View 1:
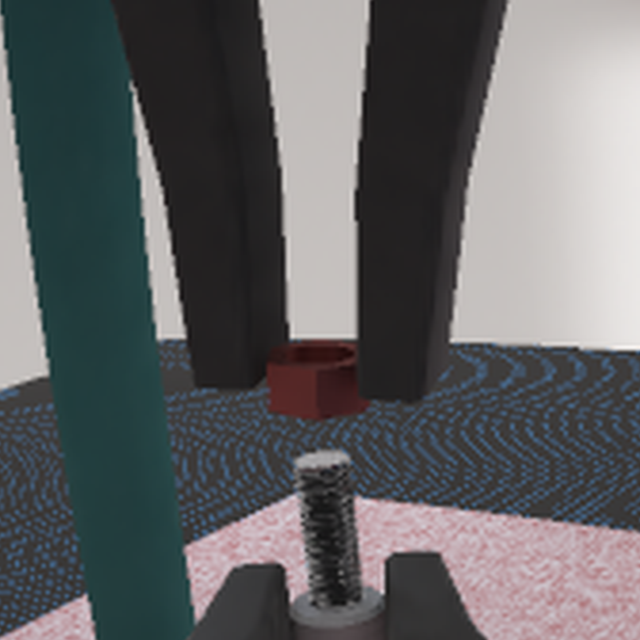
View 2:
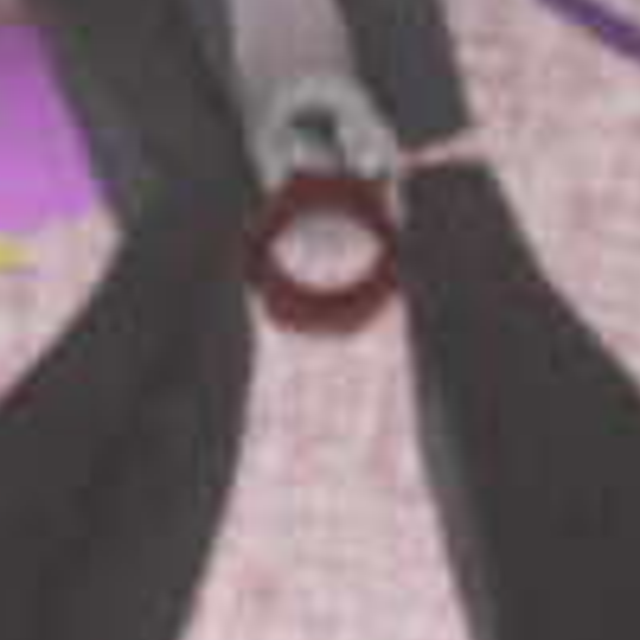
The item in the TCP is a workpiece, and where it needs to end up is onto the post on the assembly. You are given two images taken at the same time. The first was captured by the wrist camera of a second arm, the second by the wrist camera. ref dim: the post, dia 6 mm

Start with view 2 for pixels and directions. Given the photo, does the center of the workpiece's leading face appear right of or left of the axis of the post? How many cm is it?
Left, 0.07 cm
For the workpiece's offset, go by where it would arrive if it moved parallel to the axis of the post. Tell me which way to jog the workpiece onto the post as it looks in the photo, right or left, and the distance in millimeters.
Right, 0.7 millimeters
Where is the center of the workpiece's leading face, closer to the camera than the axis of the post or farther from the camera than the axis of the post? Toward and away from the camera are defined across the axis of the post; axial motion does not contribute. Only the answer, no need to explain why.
Closer
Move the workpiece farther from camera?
Yes
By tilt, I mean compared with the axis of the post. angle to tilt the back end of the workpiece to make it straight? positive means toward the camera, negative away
-3.3°
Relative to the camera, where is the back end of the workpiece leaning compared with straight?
Toward the camera
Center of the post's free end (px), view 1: (321, 459)
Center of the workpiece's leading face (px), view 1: (319, 403)
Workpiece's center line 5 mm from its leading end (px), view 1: (318, 355)
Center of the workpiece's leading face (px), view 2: (326, 238)
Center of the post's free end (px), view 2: (332, 215)
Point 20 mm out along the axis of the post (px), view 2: (358, 340)
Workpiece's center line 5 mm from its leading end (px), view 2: (324, 265)
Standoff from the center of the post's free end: 0.61 cm
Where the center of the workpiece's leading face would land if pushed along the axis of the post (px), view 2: (320, 203)
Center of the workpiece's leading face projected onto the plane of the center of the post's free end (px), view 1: (326, 462)
